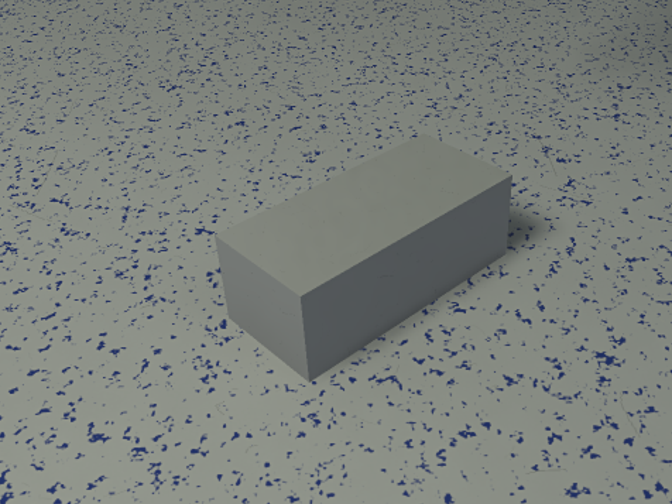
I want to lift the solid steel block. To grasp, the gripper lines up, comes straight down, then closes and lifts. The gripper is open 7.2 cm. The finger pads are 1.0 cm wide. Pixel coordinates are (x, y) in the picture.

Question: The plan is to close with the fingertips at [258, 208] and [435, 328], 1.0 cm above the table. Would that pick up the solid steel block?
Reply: Yes.
